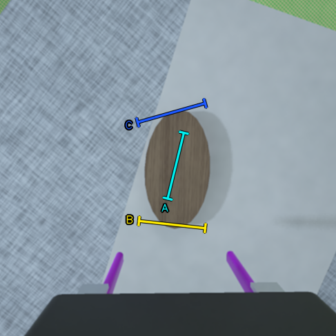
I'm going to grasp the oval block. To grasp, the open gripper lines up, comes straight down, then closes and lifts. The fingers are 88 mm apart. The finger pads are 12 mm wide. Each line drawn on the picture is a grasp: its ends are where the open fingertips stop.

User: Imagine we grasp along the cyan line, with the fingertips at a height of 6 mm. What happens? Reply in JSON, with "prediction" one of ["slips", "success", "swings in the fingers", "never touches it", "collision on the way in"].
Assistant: {"prediction": "collision on the way in"}
